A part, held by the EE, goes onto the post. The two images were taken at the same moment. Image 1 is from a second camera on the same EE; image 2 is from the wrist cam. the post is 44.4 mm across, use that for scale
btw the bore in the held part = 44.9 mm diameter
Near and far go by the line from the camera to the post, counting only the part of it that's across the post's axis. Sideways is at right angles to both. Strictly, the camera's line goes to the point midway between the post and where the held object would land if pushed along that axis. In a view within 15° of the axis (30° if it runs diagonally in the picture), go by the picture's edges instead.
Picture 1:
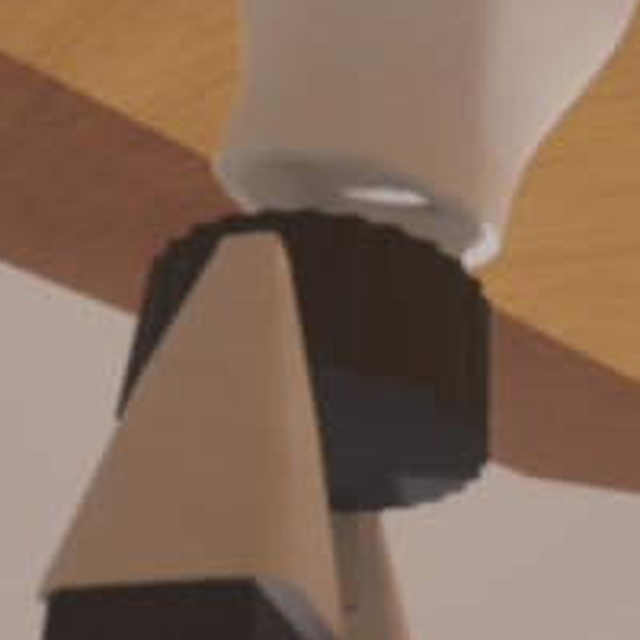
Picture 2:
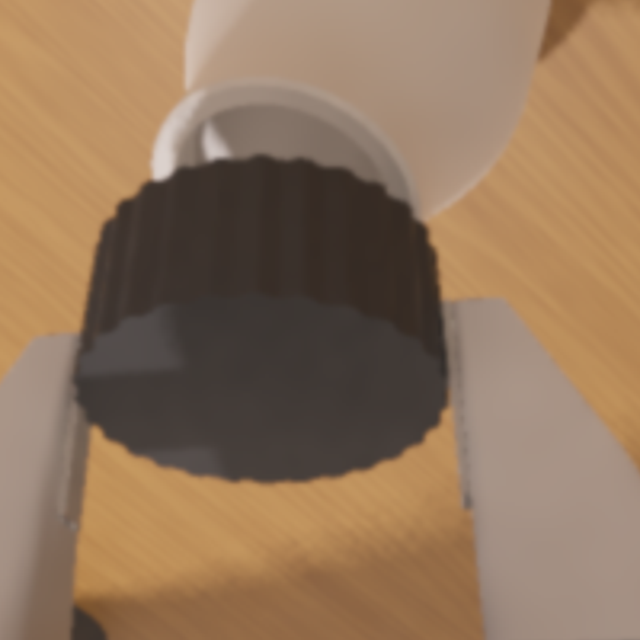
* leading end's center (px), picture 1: (318, 310)
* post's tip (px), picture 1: (352, 216)
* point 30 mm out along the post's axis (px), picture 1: (292, 405)
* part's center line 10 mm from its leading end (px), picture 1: (310, 372)
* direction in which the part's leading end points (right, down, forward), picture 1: [0.10, -0.85, 0.52]
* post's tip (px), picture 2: (281, 205)
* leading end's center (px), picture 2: (266, 272)
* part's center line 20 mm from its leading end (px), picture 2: (262, 392)
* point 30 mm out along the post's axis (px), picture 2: (214, 332)
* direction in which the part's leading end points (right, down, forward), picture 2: [0.02, -0.79, 0.61]
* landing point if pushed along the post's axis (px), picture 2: (298, 208)
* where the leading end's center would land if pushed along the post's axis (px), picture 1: (349, 209)
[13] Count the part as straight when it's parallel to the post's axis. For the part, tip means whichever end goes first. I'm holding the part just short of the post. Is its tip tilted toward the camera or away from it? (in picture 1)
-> Away from the camera.
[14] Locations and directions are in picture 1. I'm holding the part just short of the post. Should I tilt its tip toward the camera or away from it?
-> Toward the camera.
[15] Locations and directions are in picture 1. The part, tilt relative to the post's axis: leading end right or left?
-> left
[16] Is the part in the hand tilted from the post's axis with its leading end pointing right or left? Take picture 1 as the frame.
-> left
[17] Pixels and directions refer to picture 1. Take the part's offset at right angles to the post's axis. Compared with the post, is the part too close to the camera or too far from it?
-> Too close
